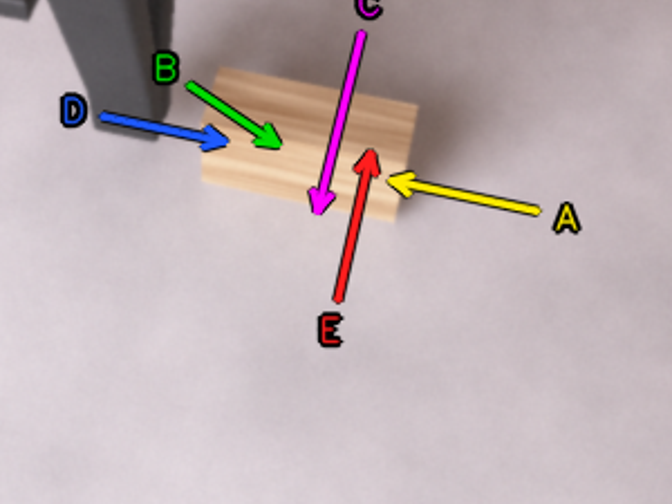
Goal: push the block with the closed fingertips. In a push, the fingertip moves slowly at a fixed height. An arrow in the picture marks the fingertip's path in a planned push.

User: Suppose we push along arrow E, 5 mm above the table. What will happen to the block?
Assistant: It slides, and turns counterclockwise by about 50° (seen from above).
